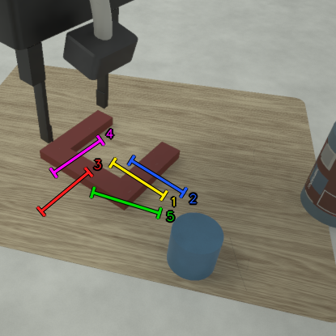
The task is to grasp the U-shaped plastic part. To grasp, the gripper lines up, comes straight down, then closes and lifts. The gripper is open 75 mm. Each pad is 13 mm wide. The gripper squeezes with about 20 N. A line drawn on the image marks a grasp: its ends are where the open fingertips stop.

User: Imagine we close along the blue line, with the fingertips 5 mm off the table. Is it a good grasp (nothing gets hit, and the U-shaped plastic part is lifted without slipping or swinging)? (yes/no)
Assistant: yes
